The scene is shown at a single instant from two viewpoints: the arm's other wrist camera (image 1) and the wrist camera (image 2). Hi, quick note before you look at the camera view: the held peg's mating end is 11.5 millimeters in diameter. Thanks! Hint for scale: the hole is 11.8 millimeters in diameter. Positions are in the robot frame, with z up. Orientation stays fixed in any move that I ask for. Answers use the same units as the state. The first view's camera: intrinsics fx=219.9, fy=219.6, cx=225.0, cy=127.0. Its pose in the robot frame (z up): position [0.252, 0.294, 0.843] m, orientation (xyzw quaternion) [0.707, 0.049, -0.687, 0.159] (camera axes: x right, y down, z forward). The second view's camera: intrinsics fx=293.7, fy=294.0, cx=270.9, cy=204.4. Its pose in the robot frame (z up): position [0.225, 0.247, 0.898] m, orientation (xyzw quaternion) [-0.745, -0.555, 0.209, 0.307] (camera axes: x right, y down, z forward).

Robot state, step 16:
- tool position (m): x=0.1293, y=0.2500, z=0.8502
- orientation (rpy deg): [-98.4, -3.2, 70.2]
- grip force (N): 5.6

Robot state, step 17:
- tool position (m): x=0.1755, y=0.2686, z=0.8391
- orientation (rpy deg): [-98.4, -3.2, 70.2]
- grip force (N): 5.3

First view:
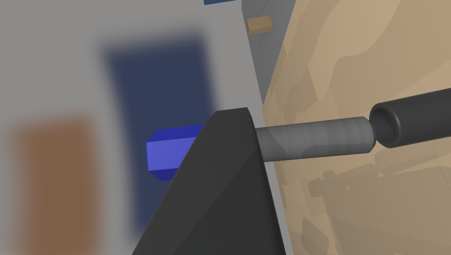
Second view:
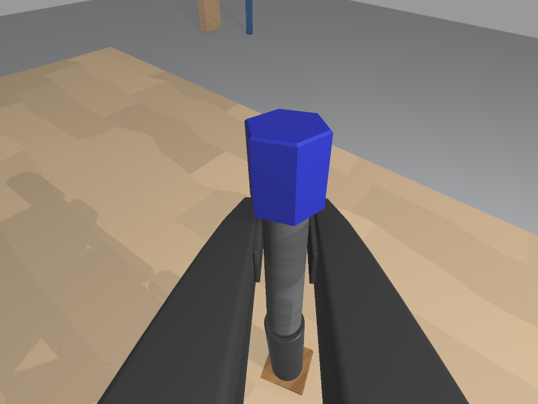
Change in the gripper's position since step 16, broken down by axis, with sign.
x=0.0462, y=0.0186, z=-0.0111

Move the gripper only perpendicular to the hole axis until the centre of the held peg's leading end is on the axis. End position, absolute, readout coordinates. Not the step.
x=0.1731, y=0.2694, z=0.8390
